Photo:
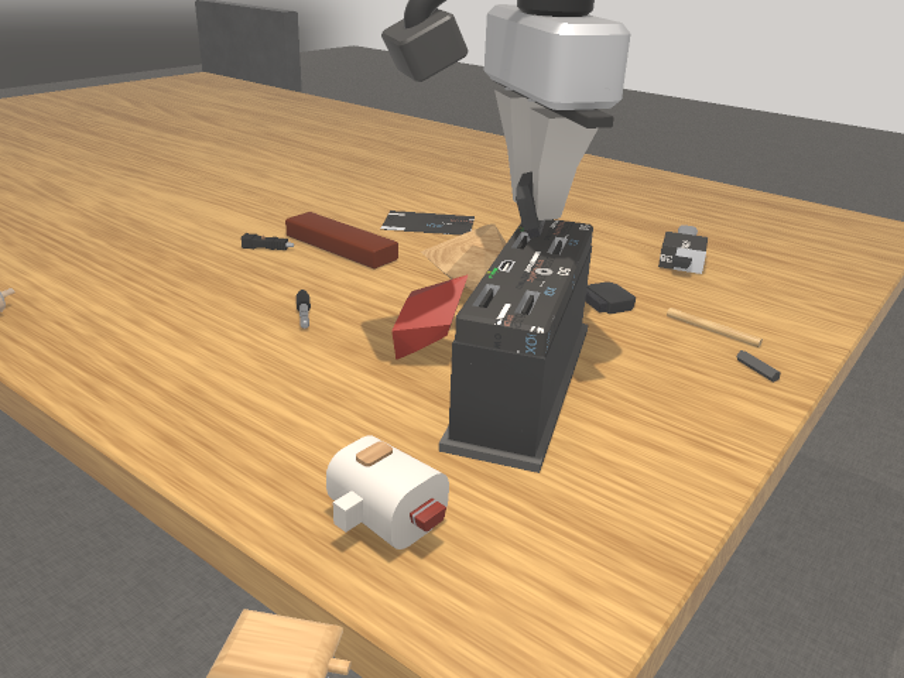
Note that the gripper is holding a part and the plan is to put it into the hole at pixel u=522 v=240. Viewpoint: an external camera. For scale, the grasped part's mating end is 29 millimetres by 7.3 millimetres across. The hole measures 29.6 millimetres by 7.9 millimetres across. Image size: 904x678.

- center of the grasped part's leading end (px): (537,228)
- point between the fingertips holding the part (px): (536,210)
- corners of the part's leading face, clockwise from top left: (535,221), (545,219), (540,236), (529,238)
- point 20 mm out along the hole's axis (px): (525,210)
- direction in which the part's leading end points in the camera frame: [0.28, 0.85, 0.45]
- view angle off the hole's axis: 69 deg
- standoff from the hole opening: 4.2 mm
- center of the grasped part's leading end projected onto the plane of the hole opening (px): (537,234)
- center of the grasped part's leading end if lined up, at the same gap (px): (523,234)
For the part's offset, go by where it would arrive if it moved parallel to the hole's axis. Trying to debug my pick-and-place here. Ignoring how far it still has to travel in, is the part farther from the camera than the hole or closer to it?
Farther
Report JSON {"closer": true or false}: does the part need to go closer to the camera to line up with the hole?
{"closer": true}
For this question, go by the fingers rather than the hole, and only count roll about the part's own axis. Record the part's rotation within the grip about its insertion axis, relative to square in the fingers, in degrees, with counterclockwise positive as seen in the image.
-31°
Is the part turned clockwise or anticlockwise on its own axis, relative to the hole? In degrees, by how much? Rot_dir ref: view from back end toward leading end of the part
anticlockwise, 4 deg
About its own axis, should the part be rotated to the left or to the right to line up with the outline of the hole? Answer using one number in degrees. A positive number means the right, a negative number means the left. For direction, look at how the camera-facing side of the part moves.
-4
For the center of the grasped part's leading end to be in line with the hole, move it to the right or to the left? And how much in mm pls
left, 9.0 mm
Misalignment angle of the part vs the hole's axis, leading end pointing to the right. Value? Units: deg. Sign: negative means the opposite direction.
18
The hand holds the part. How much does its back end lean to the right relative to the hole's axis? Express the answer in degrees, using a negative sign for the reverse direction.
-18
